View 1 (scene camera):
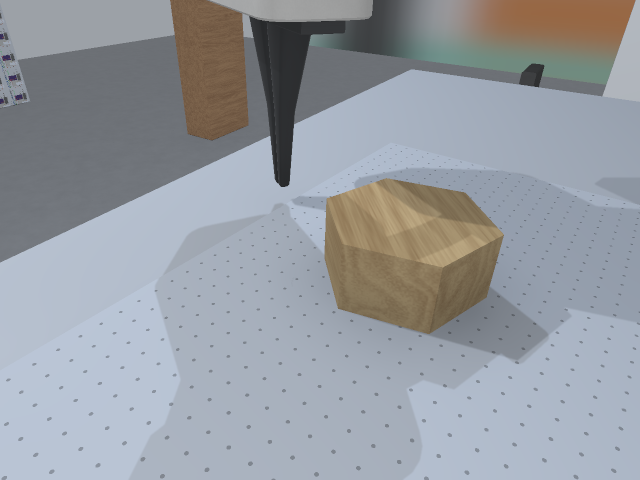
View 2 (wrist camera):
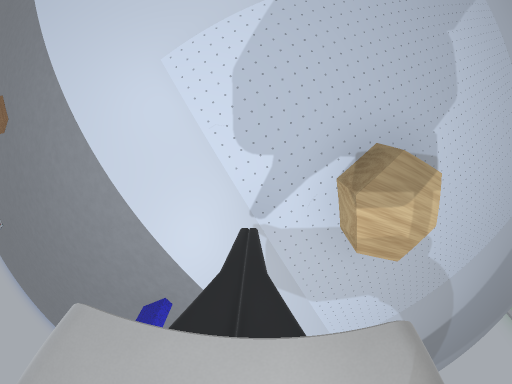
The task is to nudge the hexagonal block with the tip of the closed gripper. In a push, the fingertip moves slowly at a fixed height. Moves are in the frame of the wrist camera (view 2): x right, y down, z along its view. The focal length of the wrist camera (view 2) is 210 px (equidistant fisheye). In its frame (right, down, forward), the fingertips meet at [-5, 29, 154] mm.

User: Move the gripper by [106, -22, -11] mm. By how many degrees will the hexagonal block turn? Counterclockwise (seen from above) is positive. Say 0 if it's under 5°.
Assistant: 0

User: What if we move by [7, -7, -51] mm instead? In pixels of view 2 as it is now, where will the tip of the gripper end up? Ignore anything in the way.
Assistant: [260, 236]

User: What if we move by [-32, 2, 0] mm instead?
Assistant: [206, 232]
